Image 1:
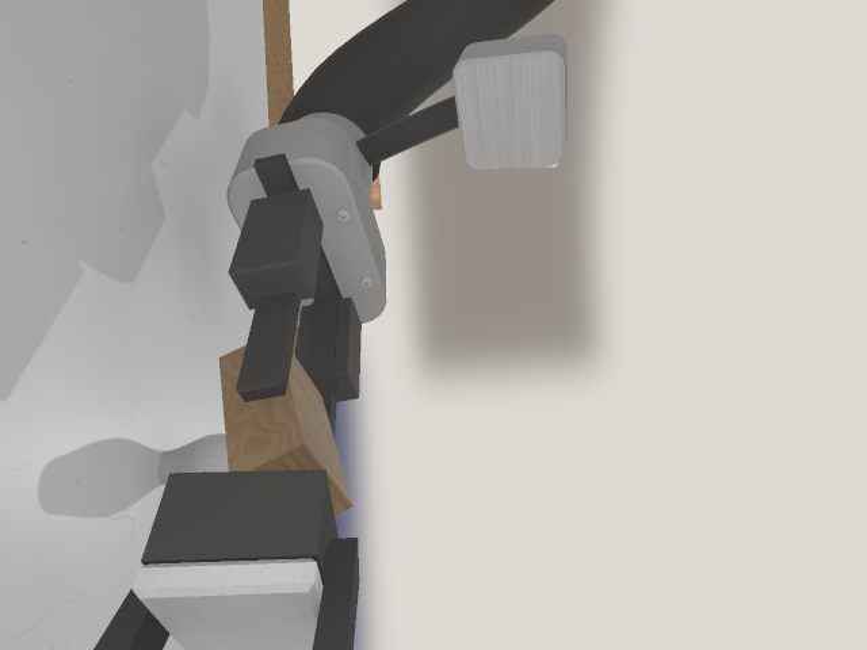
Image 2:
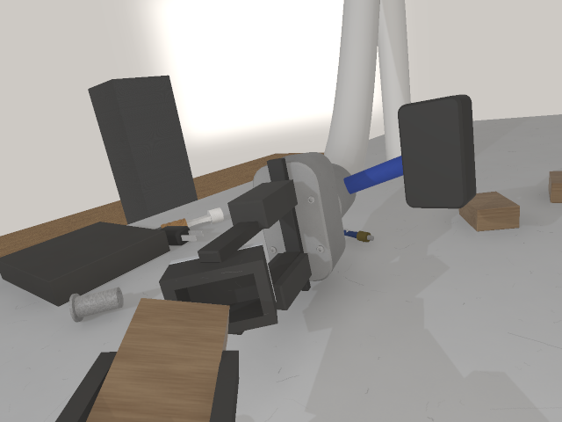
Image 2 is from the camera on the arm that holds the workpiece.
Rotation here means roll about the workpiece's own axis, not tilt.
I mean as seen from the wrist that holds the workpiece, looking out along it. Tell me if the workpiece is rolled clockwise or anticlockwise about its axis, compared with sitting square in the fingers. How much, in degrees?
Clockwise, 5°
